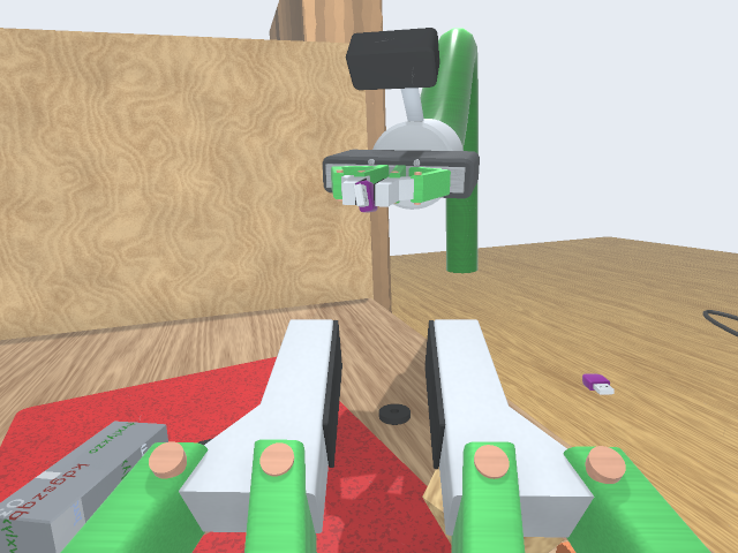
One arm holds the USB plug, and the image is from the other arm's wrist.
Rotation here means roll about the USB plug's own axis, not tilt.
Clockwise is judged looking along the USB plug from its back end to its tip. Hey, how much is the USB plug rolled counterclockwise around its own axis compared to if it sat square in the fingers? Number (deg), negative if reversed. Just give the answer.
-14

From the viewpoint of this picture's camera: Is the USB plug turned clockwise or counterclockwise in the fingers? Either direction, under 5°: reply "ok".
Counterclockwise

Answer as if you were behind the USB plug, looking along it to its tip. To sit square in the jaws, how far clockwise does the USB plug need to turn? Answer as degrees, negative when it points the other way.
-14

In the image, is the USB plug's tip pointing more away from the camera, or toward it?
Toward
